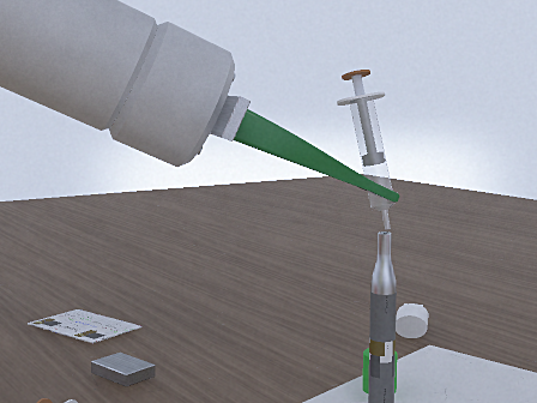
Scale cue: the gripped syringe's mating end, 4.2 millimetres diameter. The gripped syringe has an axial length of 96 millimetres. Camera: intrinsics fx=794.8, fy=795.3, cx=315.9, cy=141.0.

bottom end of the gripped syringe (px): (387, 229)
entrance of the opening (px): (384, 232)
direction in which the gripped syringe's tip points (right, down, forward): [0.19, 0.97, -0.13]
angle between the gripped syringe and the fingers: 59 degrees
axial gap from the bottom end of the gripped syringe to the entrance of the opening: 2.2 mm
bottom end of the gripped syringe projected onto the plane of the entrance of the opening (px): (387, 233)
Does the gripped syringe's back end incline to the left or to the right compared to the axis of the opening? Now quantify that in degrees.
left, 13 degrees
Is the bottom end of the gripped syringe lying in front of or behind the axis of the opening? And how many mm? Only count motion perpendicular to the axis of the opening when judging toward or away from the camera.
Can't tell exactly from this view: probably between 6.0 mm in front and 11.0 mm behind. I'd look again from closer, or from another side.
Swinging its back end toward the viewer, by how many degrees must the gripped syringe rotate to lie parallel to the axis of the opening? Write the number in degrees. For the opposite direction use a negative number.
11
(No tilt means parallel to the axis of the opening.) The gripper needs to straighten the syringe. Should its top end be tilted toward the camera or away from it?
toward
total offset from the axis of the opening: 2.0 mm
